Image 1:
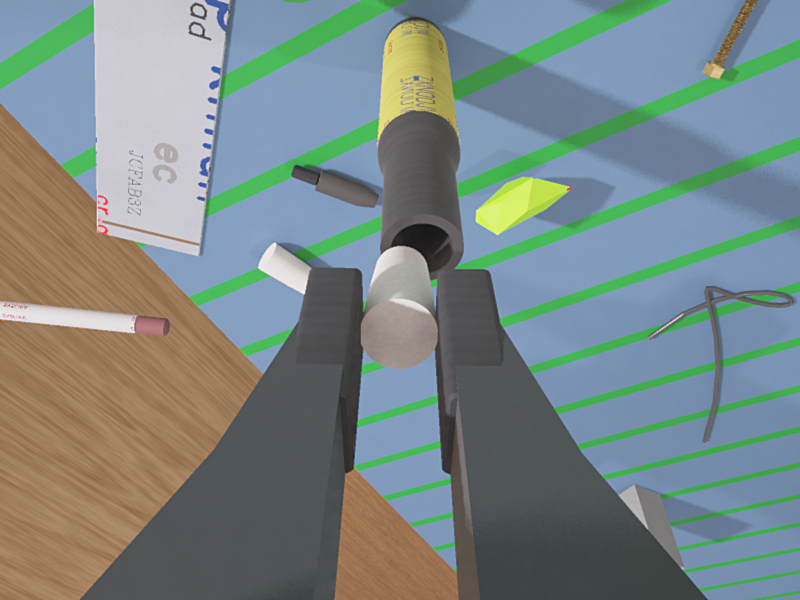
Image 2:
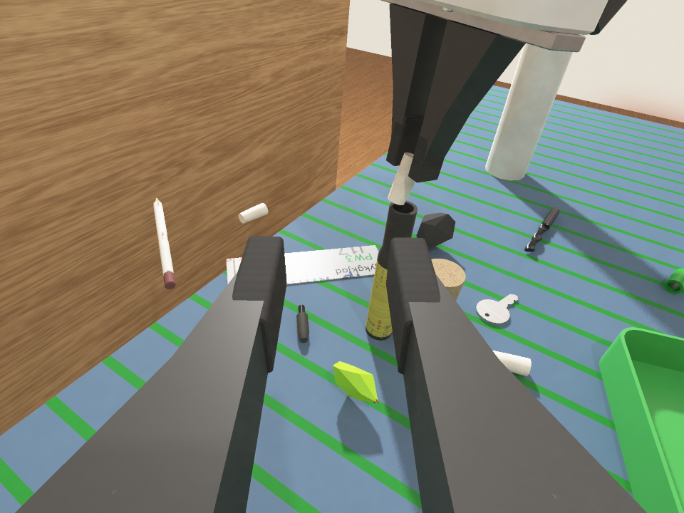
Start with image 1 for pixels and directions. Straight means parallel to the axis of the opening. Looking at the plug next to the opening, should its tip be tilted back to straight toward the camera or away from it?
Its tip should be tilted back toward the camera.
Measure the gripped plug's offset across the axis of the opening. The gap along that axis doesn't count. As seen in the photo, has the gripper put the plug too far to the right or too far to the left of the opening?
It has put it too far to the left.
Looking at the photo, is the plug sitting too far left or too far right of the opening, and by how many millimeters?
Too far left, 4.4 mm
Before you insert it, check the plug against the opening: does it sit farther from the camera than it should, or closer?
Farther
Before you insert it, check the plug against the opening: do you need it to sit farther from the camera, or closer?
Closer
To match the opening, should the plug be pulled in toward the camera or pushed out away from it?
Pulled in
